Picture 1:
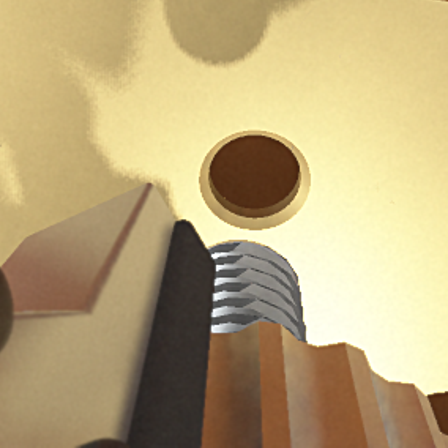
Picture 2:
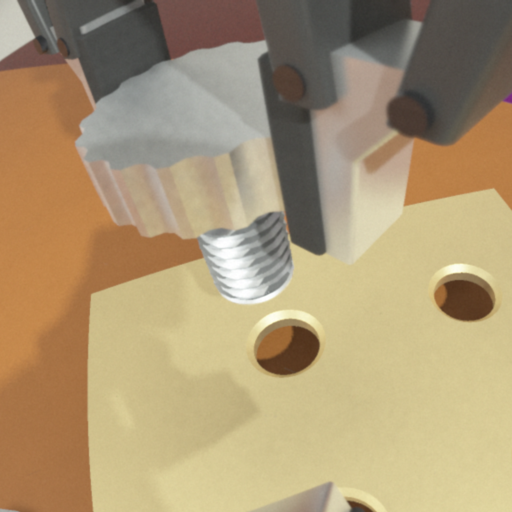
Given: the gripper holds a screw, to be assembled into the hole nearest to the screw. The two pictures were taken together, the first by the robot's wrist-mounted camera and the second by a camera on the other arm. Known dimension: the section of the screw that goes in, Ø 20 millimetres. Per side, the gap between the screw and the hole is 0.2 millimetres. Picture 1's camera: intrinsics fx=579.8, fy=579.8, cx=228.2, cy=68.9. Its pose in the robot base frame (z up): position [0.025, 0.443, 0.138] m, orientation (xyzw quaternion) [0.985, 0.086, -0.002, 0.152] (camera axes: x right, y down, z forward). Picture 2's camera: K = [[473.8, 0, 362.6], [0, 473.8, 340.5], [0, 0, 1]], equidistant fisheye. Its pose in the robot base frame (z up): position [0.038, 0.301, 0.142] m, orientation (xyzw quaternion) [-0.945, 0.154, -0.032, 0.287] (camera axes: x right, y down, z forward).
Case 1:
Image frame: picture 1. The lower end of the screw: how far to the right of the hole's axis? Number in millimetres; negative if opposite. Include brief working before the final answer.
Tip at (239, 288), hole at (254, 181)
Gap along the axis ≈ 33.4 mm
Pushed straight in, it lands at (241, 187)
Its miss has a component of 13.5 px left
Scale that way ≈ 4.6 px/mm
Offset = 13.5 / 4.6 = 2.9 mm
Final answer: -2.9
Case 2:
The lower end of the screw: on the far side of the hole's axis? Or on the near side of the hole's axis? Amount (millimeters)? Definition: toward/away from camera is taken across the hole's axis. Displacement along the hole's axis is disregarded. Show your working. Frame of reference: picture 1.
Picture 1: tip at (239, 288), hole at (254, 181)
Picture 2: tip at (254, 275), hole at (285, 342)
Let g be the gap along the axis, d the offset away from picture 1's camera, and s the offset to the right in picture 1
s ≈ -2.9 mm
In picture 1 it looks 17.1 mm out along the axis: 0.47 g + 0.88 d + 0.02 s = 17.1
In picture 2 it looks 17.6 mm out along the axis: 0.57 g - 0.81 d + 0.14 s = 17.6
Solving: g = 33.7 mm, d = 1.5 mm
Final answer: far side, 1.5 mm
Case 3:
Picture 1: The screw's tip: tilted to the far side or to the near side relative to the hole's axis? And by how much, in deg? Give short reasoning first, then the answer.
Tip at (239, 288)
20 mm back along its center line: (237, 389)
If it were straight, that would be at (236, 390)
The difference has a component of 0.8 px to the near side
At about 6.06 px/mm, that's 0.8 / 6.06 = 0.1 mm
Its tail end leans asin(0.1 / 20) = 0° that way
Final answer: 0 deg
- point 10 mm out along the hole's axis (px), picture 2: (279, 322)
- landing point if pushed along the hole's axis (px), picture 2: (278, 349)
